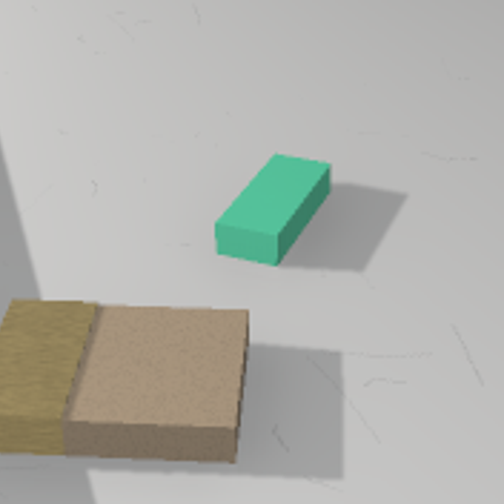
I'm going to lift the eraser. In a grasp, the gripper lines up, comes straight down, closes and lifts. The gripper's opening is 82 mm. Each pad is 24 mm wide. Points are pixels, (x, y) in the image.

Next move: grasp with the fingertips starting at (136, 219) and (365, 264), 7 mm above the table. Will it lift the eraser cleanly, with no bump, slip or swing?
Yes.
